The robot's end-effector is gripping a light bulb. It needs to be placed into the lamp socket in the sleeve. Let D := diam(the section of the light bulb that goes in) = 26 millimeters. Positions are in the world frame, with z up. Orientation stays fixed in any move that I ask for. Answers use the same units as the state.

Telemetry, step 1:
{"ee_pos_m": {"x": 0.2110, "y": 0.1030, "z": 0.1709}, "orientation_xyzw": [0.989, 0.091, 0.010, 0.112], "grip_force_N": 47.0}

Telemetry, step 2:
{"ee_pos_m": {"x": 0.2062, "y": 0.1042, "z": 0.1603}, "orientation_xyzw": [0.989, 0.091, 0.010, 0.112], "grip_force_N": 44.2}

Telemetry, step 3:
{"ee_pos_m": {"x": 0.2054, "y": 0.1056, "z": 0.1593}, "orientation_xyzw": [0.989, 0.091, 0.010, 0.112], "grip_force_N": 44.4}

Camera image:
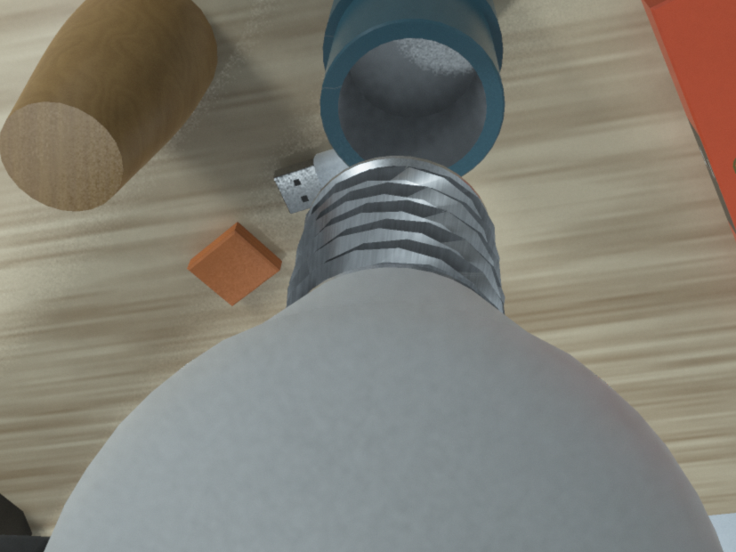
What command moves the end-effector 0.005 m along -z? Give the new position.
{"x": 0.2054, "y": 0.1056, "z": 0.1543}

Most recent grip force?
44.4 N
